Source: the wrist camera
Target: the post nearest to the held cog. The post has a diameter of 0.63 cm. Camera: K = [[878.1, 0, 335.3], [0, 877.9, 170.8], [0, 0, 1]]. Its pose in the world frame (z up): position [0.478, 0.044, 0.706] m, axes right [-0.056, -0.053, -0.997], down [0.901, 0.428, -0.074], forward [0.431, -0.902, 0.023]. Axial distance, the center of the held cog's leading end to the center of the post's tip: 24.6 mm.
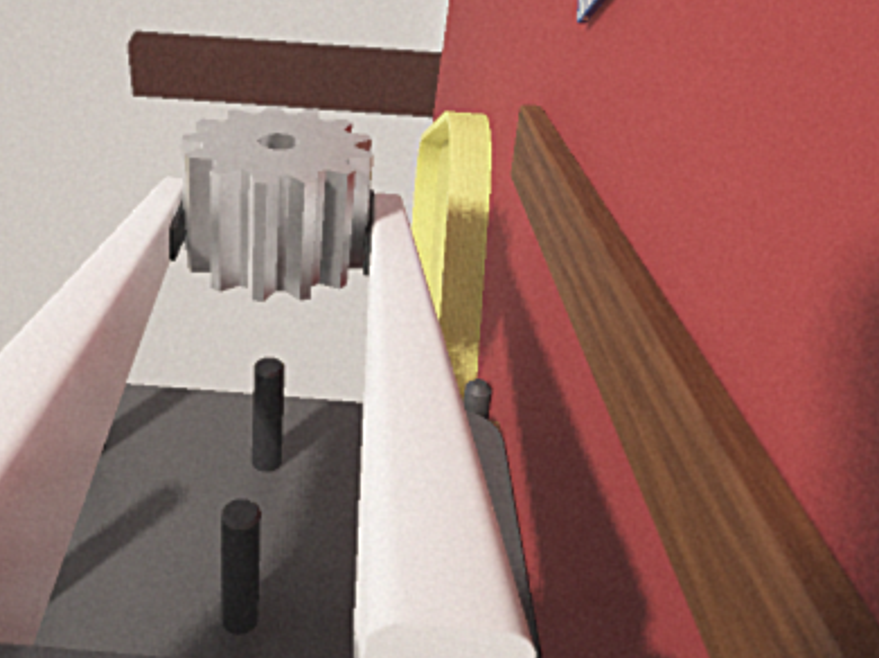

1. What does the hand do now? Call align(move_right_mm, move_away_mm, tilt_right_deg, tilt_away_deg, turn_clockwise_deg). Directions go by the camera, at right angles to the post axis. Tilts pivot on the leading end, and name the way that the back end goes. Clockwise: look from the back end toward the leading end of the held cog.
align(-0.4, -2.6, 0, 0, 0)
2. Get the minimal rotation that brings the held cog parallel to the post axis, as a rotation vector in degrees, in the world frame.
[0, 0, 0]
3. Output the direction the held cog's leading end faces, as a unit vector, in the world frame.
[1.00, 0.00, 0.00]
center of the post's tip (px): x=269, y=364
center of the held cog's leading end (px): x=275, y=251
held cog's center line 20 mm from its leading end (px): x=278, y=155
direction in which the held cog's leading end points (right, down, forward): [-0.06, 0.90, 0.43]
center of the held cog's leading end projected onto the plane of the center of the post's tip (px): x=271, y=356
